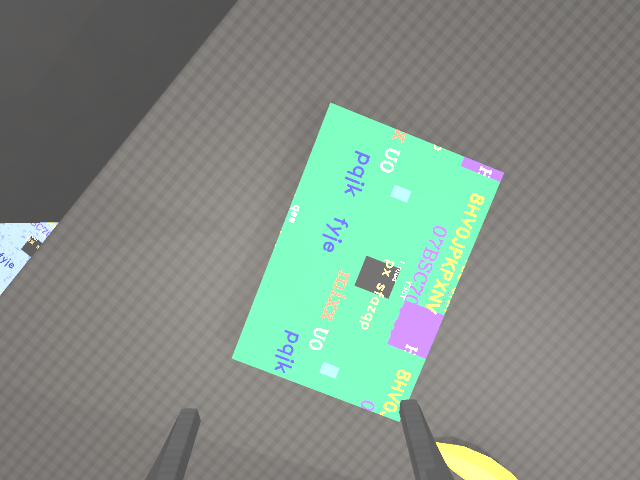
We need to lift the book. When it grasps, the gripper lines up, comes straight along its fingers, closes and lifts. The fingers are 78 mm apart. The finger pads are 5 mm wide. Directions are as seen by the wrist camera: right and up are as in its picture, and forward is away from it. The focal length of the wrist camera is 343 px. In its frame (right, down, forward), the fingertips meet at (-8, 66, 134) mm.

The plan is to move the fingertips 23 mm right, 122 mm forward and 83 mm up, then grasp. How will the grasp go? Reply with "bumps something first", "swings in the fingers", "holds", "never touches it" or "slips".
bumps something first

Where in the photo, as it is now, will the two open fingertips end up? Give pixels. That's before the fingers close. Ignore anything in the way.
(288, 219) and (392, 215)

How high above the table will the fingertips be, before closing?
5 mm

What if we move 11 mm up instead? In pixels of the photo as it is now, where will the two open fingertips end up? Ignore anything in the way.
(199, 385) and (399, 377)

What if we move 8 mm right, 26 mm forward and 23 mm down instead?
(235, 435) and (403, 428)
